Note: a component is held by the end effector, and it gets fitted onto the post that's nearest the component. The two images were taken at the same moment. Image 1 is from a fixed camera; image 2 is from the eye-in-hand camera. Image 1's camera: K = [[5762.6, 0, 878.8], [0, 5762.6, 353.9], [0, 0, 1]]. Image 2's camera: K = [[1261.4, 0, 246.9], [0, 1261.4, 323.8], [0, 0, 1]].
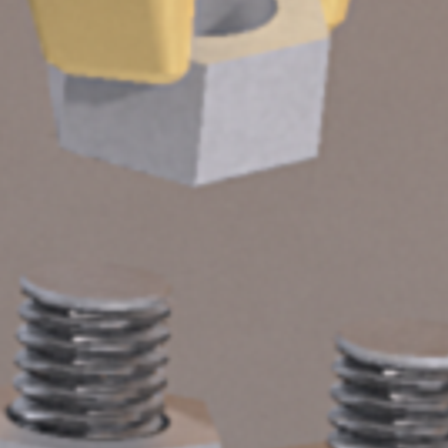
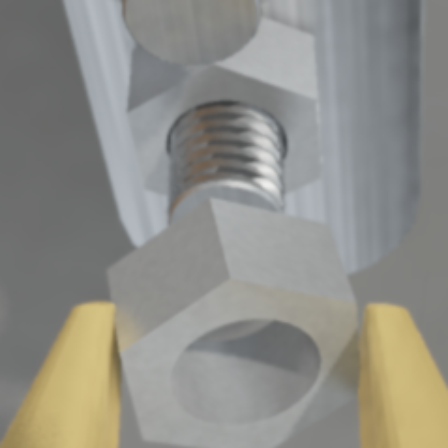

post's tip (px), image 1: [97, 280]
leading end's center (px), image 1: [181, 122]
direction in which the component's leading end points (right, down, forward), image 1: [-0.14, 0.88, 0.46]
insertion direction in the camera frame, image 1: [-0.10, 0.96, 0.26]
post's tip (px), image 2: [225, 224]
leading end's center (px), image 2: [225, 290]
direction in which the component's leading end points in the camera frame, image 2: [-0.18, -0.70, 0.69]
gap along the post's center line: 11.3 mm
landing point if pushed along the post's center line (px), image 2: [226, 178]
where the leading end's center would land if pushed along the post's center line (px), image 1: [169, 296]

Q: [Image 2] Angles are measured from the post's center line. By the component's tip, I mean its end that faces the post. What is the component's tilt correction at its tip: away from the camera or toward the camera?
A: The tip needs 7° toward the camera.

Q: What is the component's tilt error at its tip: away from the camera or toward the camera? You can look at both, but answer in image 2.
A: The tip is off by 7° away from the camera.

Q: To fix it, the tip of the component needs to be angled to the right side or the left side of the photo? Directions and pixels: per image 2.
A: It needs to be angled to the right side.

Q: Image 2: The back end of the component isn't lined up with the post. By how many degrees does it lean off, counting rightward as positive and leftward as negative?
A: +10°

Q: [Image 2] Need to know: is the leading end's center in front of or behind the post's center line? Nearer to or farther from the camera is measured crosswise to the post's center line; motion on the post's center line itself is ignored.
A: in front

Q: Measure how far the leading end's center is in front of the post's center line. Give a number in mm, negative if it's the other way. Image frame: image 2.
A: +5.3

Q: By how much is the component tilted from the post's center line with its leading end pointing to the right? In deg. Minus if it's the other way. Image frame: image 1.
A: -1
